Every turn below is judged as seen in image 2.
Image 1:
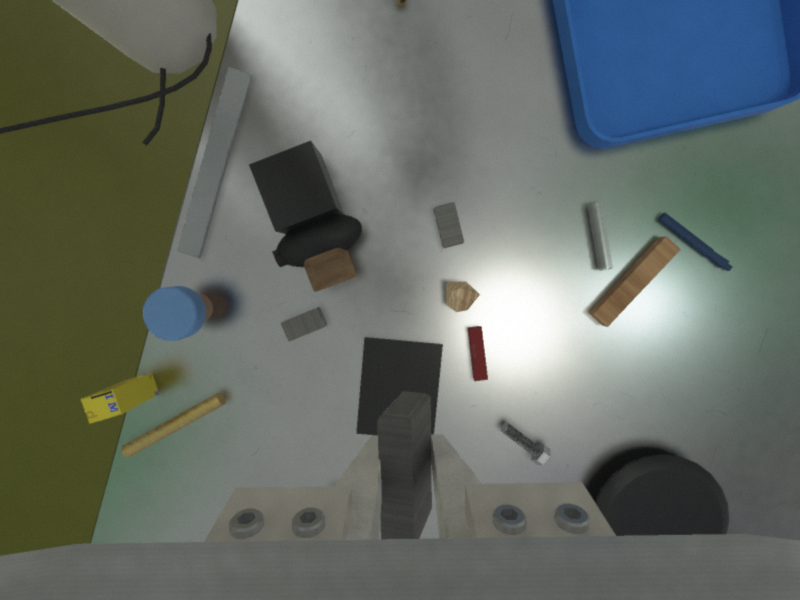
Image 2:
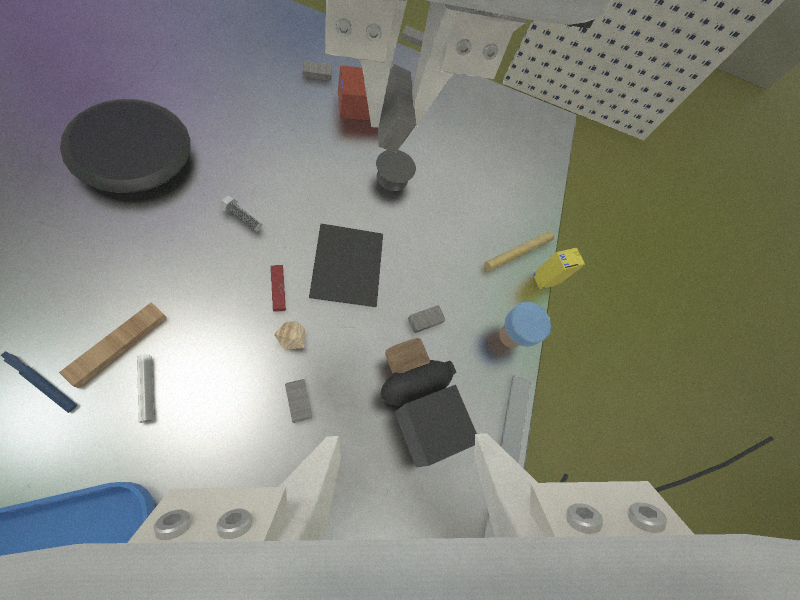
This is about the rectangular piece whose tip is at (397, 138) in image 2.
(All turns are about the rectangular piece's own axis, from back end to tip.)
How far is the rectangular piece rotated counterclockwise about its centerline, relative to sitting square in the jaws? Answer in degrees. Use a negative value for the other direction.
-18
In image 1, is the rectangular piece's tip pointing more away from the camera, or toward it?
Toward
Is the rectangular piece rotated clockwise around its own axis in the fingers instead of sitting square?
Yes
